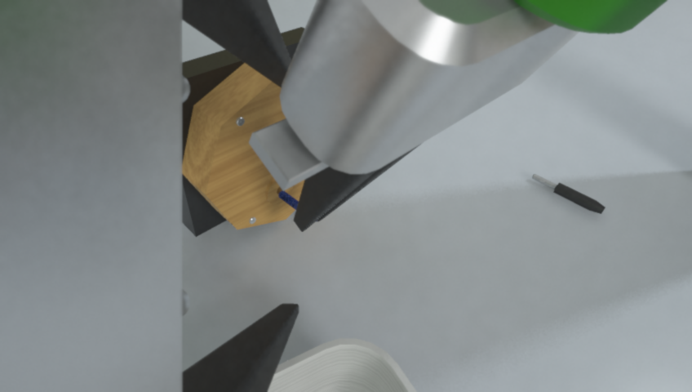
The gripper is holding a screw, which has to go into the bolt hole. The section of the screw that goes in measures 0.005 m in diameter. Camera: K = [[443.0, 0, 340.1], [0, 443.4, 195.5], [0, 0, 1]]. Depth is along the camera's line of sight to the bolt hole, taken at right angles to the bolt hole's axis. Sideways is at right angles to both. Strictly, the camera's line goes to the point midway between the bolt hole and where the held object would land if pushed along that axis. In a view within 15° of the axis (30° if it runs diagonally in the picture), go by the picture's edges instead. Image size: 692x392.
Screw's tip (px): (281, 194)
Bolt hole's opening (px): (281, 190)
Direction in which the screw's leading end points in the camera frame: [-0.64, -0.42, 0.64]
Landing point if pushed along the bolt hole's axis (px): (278, 191)
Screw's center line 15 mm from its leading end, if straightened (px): (298, 207)
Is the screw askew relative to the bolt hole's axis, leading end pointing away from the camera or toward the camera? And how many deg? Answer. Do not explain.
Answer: Away, 9°
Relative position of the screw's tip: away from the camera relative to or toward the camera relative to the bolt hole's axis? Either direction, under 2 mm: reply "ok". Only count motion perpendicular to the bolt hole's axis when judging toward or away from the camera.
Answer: ok
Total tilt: 9°
